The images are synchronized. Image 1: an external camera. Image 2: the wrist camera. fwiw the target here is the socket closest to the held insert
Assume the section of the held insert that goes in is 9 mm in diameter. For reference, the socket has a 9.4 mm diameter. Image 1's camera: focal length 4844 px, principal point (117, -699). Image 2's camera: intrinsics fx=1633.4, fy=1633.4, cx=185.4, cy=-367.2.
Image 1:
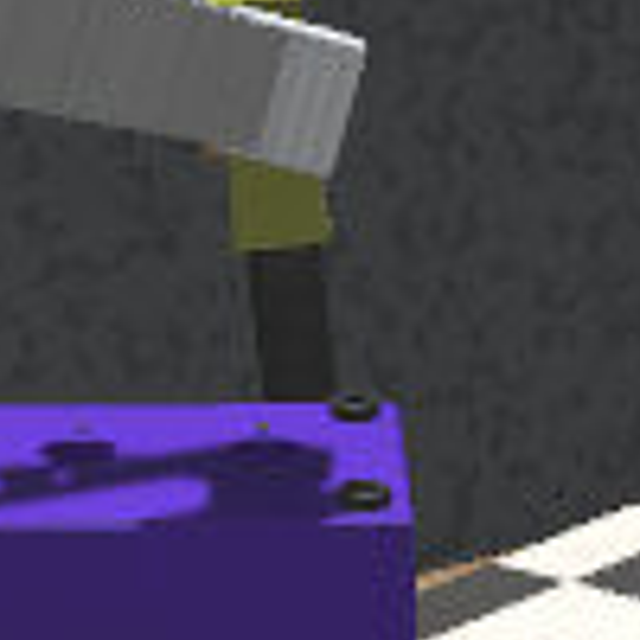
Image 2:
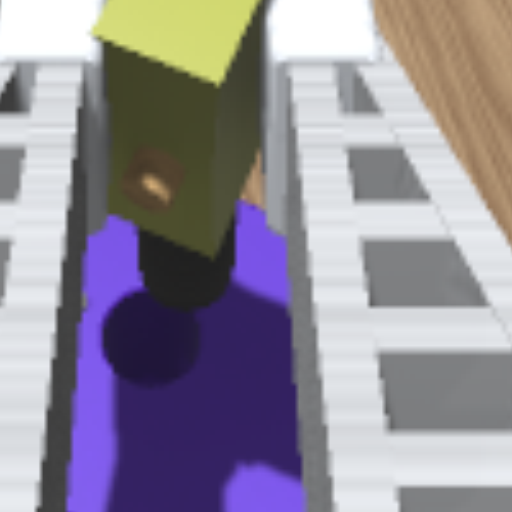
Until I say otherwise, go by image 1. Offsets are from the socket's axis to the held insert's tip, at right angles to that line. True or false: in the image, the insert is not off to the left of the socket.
True
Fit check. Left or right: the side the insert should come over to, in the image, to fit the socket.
Left
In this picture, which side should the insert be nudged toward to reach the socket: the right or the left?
It should be nudged toward the left.
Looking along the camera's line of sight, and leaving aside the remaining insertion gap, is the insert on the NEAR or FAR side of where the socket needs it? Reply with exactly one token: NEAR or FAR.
NEAR
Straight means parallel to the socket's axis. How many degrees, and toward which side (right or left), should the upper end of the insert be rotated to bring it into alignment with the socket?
6° to the right
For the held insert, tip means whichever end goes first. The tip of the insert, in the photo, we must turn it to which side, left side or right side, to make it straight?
left
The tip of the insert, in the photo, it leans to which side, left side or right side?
right
